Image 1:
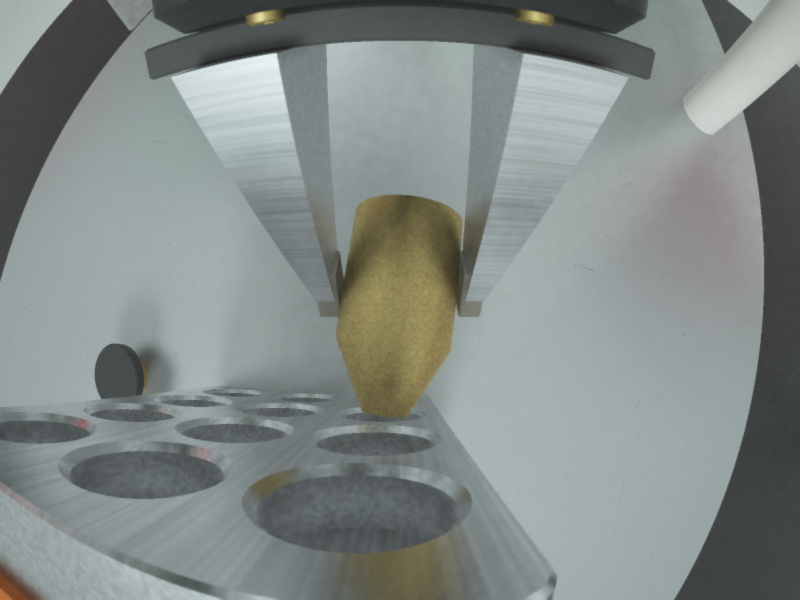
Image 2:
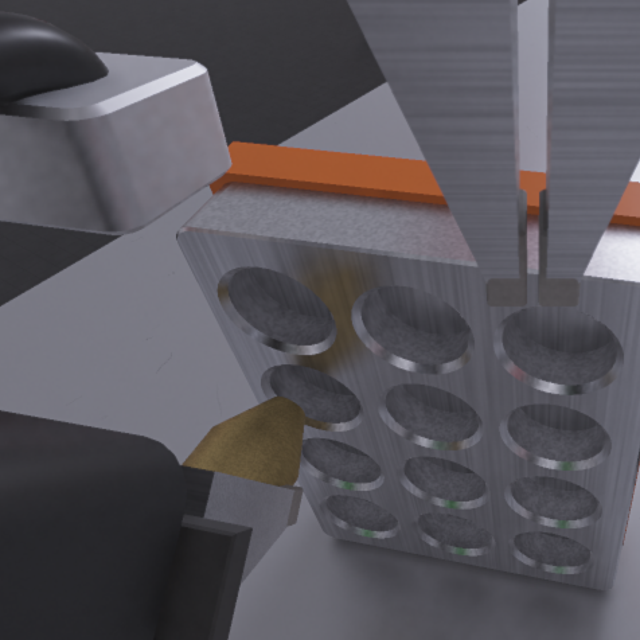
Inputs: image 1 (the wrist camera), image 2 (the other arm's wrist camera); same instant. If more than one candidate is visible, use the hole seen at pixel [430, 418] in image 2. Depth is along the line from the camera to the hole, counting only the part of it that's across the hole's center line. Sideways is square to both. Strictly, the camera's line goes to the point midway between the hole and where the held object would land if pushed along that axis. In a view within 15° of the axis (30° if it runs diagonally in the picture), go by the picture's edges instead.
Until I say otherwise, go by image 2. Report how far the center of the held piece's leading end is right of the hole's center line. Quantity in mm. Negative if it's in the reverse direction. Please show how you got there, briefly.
Tip at (288, 408), hole at (430, 418)
Gap along the axis ≈ 7.8 mm
Pushed straight in, it lands at (300, 388)
Its miss has a component of 130.2 px left
Scale that way ≈ 3.12 px/mm
Offset = 130.2 / 3.12 = 41.7 mm
Final answer: -41.7

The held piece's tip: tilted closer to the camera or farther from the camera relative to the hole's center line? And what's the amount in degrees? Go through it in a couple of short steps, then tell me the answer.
Tip at (288, 408)
20 mm back along its center line: (249, 462)
If it were straight, that would be at (256, 463)
The difference has a component of 1.9 px farther from the camera
At about 1.46 px/mm, that's 1.9 / 1.46 = 1.3 mm
Its back end leans asin(1.3 / 20) = 4° that way, so its tip points closer to the camera
Final answer: 4° closer

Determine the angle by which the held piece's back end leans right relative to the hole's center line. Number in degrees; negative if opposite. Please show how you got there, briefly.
Tip at (288, 408)
20 mm back along its center line: (249, 462)
If it were straight, that would be at (256, 463)
The difference has a component of 7.5 px left
At about 3.51 px/mm, that's 7.5 / 3.51 = 2.1 mm
Its back end leans asin(2.1 / 20) = 6° that way, so its tip points right
Final answer: -6
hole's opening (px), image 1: (234, 428)
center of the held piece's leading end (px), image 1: (384, 412)
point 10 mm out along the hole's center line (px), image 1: (233, 394)
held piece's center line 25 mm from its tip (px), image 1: (396, 314)
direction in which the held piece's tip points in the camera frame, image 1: [-0.12, 0.98, -0.17]
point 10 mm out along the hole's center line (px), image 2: (420, 445)
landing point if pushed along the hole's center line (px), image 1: (384, 442)

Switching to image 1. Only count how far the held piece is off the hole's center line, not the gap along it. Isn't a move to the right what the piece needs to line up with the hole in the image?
No
